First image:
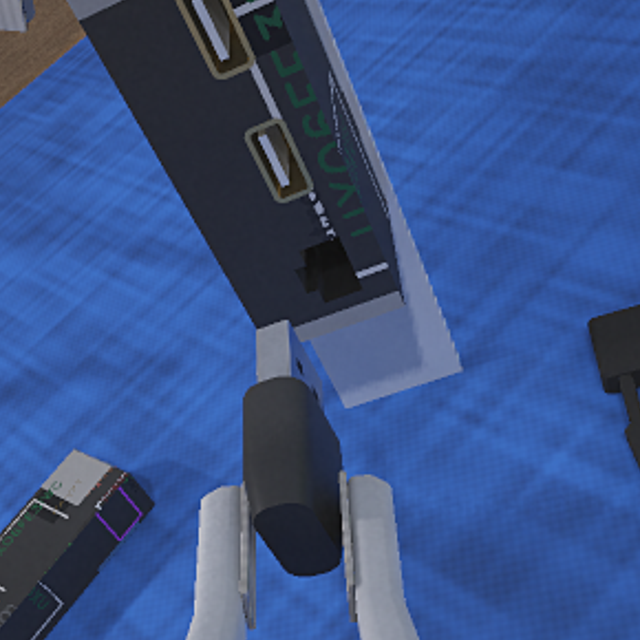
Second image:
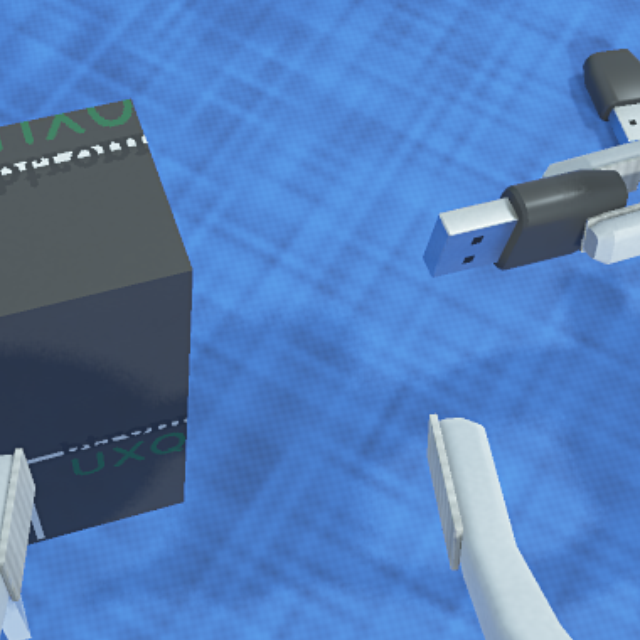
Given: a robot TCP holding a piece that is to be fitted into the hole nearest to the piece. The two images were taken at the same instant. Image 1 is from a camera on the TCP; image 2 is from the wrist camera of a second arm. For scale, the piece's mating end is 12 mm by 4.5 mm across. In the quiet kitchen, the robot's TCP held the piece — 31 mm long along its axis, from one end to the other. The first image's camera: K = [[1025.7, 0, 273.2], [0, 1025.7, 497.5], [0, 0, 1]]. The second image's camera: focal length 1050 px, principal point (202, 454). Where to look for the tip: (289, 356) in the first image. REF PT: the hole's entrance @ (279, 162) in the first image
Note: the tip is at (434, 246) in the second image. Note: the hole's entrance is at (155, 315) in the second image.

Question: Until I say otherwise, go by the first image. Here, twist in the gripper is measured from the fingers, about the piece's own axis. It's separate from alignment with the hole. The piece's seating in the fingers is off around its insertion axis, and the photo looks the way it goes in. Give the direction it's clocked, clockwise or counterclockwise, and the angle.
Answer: counterclockwise, 17.1°

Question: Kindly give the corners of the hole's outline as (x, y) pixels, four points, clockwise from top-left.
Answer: (248, 134), (278, 122), (309, 188), (280, 199)

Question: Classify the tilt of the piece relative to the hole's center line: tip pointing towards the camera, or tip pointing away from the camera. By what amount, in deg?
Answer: 0.1° towards

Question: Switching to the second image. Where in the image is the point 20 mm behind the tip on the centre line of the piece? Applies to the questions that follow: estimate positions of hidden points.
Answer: (547, 219)

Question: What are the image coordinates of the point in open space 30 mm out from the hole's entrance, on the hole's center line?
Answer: (336, 270)

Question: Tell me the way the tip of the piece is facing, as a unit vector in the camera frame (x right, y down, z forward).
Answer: [-0.96, 0.25, -0.14]

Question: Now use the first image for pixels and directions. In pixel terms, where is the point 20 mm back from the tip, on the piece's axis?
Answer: (295, 470)

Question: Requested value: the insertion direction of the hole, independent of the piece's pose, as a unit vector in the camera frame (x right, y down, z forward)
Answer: [-0.03, -0.75, 0.66]

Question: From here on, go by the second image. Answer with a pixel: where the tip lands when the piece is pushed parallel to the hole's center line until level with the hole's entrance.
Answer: (155, 315)

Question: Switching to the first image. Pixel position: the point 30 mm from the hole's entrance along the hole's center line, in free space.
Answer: (286, 277)

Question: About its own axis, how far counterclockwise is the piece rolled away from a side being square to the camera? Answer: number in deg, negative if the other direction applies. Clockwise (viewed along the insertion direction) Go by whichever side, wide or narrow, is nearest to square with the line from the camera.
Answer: 20.8

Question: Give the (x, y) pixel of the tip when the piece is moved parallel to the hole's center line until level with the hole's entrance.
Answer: (279, 161)

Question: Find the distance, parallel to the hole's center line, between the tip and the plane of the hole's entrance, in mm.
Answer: 47 mm
